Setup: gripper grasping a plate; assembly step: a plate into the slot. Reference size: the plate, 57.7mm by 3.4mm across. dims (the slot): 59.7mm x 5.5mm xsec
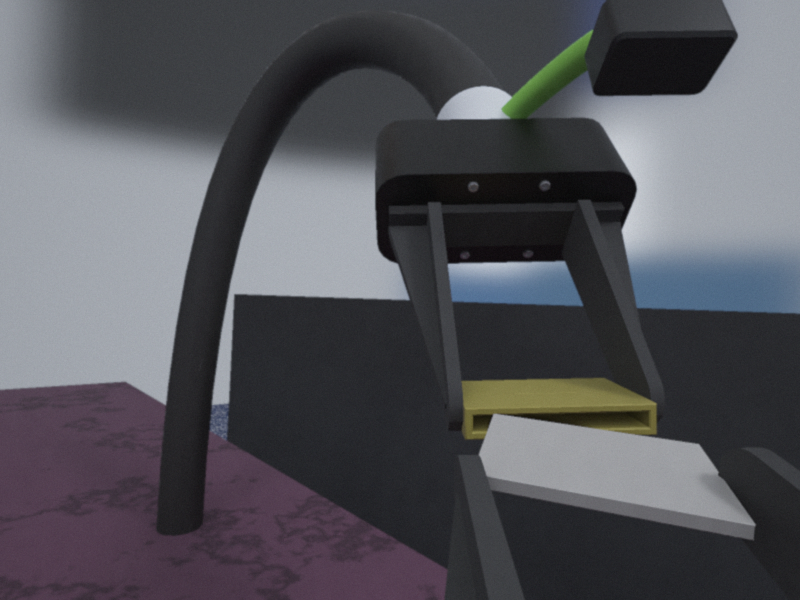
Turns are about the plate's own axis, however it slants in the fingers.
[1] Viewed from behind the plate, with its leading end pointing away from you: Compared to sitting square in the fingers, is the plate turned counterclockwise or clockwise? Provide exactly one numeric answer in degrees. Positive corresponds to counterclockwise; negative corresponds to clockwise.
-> -4
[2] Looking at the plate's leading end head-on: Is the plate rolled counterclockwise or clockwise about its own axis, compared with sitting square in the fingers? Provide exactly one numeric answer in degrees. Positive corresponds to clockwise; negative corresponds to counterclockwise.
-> -4
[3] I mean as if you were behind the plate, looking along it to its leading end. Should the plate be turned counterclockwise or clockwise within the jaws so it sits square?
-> Counterclockwise
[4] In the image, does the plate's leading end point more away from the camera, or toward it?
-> Away
